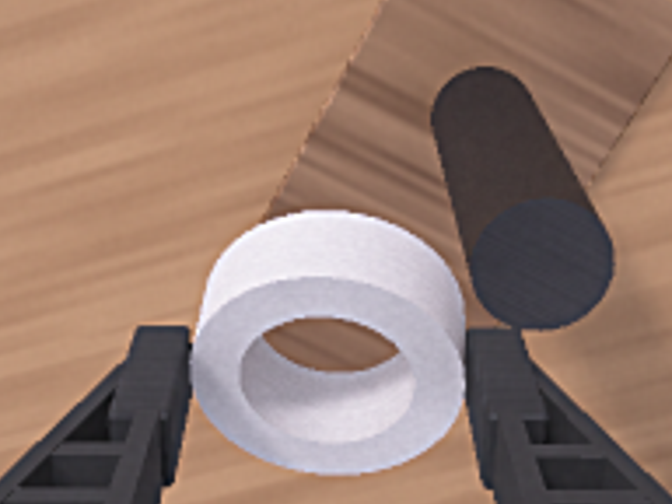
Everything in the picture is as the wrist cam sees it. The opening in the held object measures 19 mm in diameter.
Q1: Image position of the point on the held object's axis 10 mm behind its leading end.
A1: [327, 374]
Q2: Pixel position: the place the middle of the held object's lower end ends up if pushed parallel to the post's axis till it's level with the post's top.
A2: [334, 289]
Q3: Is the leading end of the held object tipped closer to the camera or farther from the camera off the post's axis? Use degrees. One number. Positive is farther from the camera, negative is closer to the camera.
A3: -15
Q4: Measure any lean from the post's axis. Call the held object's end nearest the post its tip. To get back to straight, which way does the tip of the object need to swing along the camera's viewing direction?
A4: Away from the camera
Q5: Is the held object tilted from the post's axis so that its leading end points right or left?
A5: Right
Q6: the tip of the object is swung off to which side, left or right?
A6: right
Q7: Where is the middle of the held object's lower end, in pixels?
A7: [334, 313]
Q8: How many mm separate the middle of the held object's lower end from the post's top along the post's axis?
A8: 7 mm
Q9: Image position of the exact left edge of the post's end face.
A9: [471, 280]
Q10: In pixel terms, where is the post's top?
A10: [542, 266]
